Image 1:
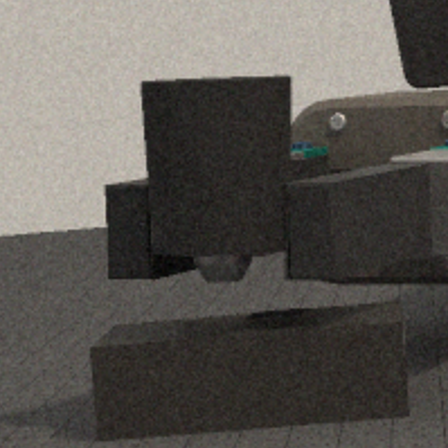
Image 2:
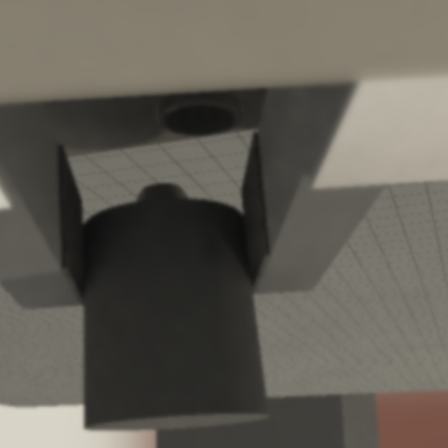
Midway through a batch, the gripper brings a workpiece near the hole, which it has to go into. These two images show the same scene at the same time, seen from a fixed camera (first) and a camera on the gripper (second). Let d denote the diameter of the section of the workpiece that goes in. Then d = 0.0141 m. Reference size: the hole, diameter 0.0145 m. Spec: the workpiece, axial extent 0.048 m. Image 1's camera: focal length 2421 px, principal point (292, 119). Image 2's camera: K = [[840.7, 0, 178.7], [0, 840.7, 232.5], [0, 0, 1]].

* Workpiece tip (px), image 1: (223, 280)
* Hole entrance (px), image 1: (279, 312)
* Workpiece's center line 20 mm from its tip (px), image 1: (220, 197)
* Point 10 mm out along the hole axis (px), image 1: (276, 272)
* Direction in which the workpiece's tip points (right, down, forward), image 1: [0.04, 1.00, 0.04]
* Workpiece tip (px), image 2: (161, 189)
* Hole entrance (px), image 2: (200, 120)
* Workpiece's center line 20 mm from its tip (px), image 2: (167, 281)
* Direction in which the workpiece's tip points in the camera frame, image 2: [-0.07, -0.96, 0.28]
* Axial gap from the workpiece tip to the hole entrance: 9.8 mm
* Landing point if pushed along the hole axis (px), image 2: (161, 146)
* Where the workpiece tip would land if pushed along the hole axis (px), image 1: (227, 321)

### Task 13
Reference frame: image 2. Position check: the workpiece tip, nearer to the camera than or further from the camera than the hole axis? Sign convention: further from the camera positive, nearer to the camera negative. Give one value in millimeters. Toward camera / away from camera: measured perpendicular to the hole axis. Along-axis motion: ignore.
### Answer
13.4

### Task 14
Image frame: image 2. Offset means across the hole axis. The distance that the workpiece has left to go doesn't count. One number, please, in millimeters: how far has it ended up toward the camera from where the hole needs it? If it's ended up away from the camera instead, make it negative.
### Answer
-13.4 mm

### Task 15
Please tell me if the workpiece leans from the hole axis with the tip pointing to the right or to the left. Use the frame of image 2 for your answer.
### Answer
Left

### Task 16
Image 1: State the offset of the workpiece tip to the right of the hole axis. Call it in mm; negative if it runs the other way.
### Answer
-12.8

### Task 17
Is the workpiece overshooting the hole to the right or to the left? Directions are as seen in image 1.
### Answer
left

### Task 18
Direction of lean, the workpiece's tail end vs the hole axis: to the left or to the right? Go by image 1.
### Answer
Right
